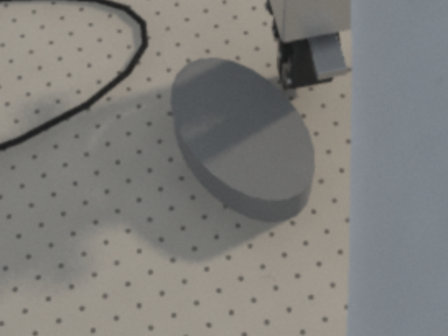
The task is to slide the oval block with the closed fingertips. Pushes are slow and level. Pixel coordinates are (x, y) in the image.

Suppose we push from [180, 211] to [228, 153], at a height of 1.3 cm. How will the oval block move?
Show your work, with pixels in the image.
In the image, it goes mostly up.
The center of mass is at [241, 138].
The push's line passes through the center of mass.
Pushing up, through the center of mass, slides it with almost no turn.
Answer: It slides along with almost no turn.
